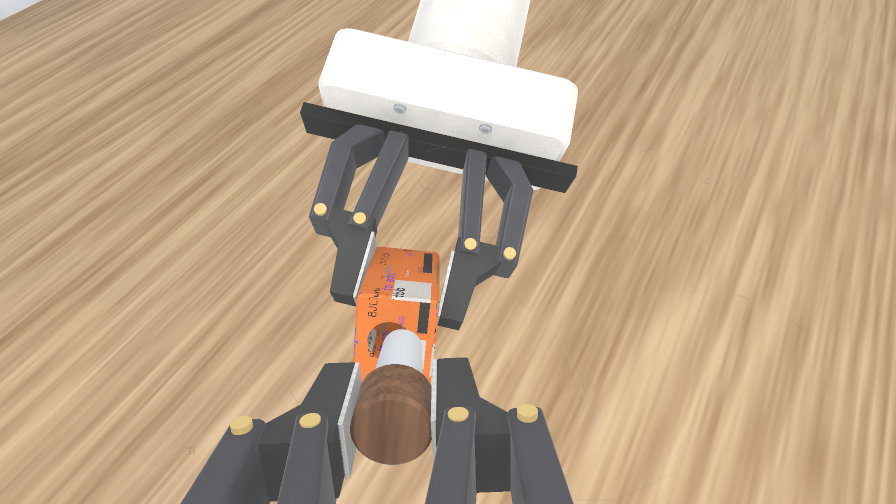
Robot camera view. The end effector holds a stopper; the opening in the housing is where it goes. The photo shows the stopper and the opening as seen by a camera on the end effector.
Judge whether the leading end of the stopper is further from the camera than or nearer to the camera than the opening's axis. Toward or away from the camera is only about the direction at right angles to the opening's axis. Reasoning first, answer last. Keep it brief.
Tip at (402, 346), opening at (389, 342)
Gap along the axis ≈ 10.0 mm
Pushed straight in, it lands at (404, 331)
Its miss has a component of 12.3 px nearer to the camera
Scale that way ≈ 2.66 px/mm
Offset = 12.3 / 2.66 = 4.6 mm
=> nearer
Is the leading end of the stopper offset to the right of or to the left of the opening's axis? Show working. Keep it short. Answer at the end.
Tip at (402, 346), opening at (389, 342)
Gap along the axis ≈ 10.0 mm
Pushed straight in, it lands at (404, 331)
Its miss has a component of 12.9 px to the right
Scale that way ≈ 3.0 px/mm
Offset = 12.9 / 3.0 = 4.3 mm
=> right
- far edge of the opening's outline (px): (386, 361)
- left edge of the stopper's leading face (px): (383, 343)
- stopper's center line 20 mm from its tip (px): (398, 380)
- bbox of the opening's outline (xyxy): [367, 322, 411, 361]
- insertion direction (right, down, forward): [-0.01, -0.33, 0.94]
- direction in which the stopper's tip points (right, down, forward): [-0.02, -0.30, 0.95]
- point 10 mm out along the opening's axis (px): (386, 357)
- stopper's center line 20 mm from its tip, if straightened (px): (397, 382)
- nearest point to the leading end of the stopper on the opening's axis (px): (386, 357)
